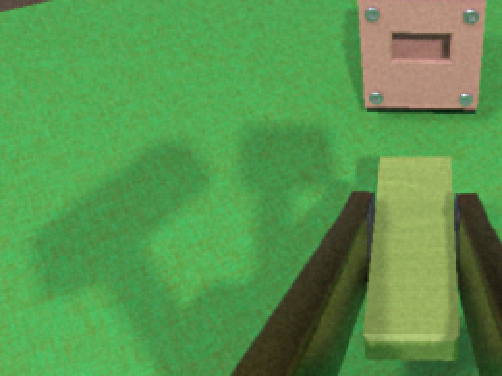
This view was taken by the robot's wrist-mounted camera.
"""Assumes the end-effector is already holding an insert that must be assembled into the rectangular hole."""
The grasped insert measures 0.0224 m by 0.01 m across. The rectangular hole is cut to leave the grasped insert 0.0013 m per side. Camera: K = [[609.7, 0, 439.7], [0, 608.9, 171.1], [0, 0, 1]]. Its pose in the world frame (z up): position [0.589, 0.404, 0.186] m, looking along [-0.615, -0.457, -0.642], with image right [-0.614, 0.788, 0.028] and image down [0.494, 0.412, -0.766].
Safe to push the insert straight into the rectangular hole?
Yes. It's lined up and straight, so push it straight in.

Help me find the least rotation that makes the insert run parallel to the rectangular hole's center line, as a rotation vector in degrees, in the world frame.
[0, 0, 0]

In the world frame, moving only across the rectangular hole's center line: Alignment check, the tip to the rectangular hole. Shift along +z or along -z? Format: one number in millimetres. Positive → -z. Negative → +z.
0.0

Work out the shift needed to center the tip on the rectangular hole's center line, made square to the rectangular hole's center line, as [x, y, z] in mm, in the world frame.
[-0.4, 0.5, 0.0]

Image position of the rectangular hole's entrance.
(421, 48)

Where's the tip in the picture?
(415, 167)

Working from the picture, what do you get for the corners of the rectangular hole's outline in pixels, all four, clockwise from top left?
(391, 34), (450, 35), (449, 61), (392, 60)

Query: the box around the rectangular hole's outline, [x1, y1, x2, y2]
[391, 34, 450, 61]

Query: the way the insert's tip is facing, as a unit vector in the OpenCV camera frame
[-0.02, -0.64, 0.77]

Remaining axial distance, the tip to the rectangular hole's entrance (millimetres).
79.7 mm

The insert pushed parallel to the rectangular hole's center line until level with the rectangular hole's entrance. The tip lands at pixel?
(419, 48)
